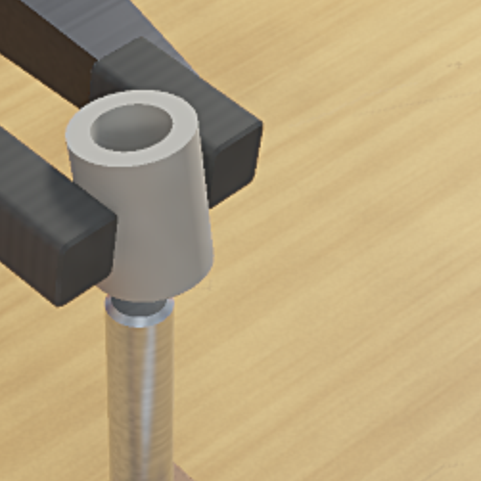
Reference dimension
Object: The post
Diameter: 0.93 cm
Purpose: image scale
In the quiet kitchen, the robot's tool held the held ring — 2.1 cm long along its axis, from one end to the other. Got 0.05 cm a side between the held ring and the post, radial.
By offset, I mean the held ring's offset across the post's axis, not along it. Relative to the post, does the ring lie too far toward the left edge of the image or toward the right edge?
It lies too far toward the right edge.
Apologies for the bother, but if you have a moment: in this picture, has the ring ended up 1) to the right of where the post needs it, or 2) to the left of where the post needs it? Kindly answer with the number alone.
1
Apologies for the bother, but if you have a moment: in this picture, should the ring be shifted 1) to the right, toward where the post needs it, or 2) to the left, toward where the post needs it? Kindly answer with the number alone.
2
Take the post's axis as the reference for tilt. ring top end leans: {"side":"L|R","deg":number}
{"side":"L","deg":6}
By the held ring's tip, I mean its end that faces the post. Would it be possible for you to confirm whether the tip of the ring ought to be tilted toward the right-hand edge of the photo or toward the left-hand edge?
It ought to be tilted toward the left-hand edge.
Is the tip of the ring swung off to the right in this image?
Yes.
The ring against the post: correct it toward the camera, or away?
away
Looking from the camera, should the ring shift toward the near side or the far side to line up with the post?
Far side
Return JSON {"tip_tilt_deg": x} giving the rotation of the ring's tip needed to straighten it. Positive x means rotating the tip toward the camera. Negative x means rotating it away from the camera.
{"tip_tilt_deg": -4}
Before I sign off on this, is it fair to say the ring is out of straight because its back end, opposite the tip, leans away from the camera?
Yes
